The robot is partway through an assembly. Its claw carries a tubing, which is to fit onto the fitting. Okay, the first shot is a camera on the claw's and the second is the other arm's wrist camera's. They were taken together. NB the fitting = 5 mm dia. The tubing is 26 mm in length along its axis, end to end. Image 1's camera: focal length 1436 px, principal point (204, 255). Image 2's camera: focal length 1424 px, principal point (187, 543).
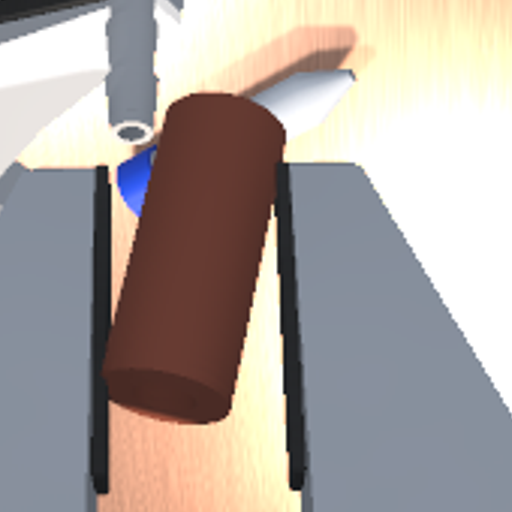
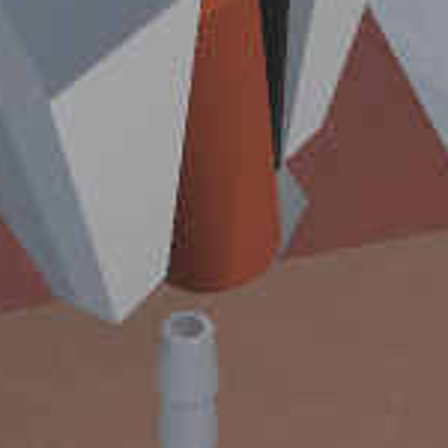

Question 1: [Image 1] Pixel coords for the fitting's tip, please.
(131, 133)

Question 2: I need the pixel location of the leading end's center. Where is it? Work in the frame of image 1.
(226, 125)

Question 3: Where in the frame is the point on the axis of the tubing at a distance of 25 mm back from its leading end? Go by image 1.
(167, 382)

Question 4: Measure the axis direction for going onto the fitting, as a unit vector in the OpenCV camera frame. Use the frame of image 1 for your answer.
[-0.02, -0.89, 0.46]

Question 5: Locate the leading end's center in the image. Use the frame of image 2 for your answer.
(213, 242)

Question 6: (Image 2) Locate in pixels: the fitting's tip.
(187, 327)

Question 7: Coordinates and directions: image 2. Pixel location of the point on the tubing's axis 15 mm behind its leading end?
(190, 99)

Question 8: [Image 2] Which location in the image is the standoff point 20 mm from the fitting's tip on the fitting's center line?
(187, 95)

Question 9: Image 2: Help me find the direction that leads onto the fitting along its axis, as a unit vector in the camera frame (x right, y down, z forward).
[0.00, 0.65, 0.76]

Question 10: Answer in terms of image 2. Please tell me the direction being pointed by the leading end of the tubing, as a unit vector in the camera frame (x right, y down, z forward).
[0.12, 0.50, 0.86]

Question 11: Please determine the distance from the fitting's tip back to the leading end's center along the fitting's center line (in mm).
1.3 mm

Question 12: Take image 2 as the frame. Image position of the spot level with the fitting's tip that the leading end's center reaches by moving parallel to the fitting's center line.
(213, 255)

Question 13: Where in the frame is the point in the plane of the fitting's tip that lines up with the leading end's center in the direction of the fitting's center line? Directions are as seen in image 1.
(225, 113)

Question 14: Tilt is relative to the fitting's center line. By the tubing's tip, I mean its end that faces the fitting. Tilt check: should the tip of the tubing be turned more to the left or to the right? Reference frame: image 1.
left

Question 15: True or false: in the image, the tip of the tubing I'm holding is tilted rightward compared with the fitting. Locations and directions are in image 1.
True

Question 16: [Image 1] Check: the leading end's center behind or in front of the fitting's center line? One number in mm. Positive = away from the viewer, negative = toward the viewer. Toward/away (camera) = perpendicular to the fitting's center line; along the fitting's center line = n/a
-3.1

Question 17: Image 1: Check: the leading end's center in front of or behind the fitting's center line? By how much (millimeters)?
in front, 3.1 mm

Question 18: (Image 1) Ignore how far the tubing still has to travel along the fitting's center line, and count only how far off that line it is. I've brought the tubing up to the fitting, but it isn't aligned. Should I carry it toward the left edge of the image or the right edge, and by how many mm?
The left edge, 8.5 mm

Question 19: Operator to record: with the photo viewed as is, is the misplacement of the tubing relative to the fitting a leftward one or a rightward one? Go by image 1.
Rightward

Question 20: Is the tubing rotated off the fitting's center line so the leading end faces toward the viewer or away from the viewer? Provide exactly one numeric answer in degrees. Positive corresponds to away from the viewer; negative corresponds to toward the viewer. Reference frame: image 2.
11

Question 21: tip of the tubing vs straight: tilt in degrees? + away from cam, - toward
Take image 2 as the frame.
+11°
